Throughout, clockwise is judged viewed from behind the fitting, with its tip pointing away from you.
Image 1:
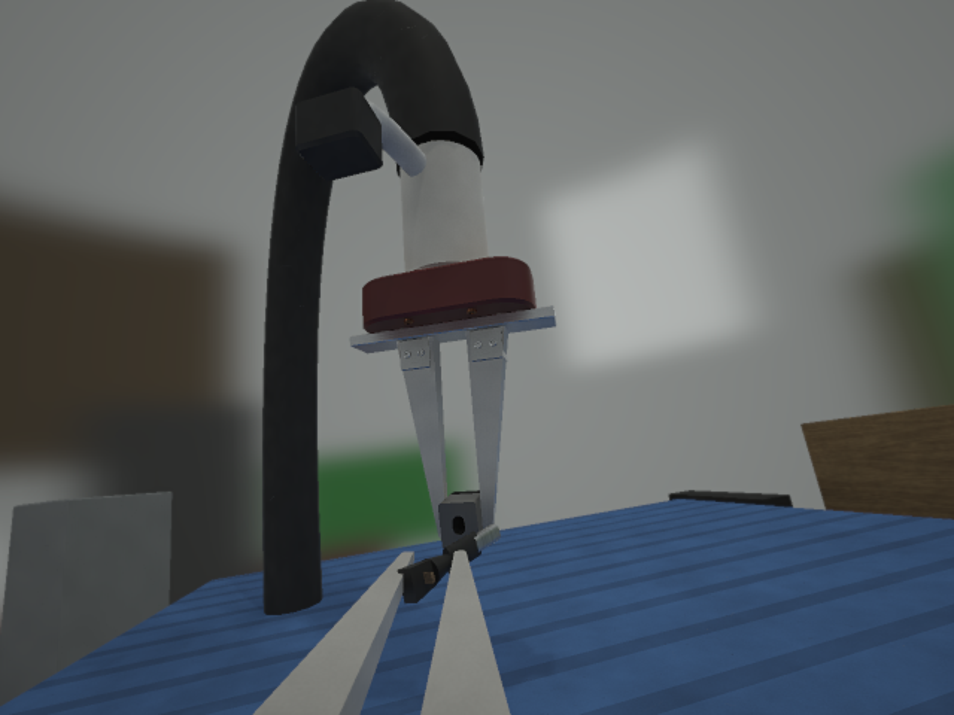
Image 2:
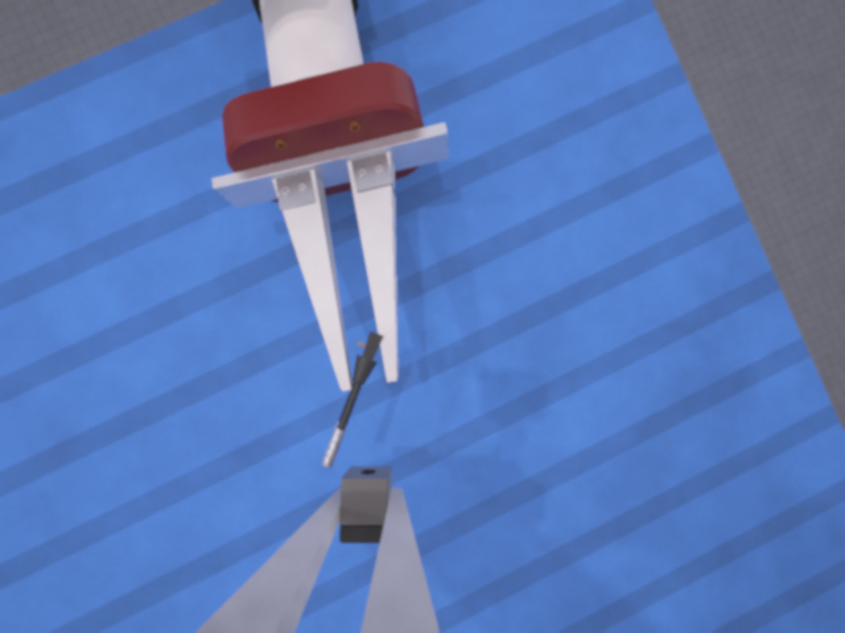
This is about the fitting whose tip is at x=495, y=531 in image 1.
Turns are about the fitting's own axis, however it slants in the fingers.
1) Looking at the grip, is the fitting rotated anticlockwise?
yes
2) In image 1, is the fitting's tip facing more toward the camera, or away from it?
away
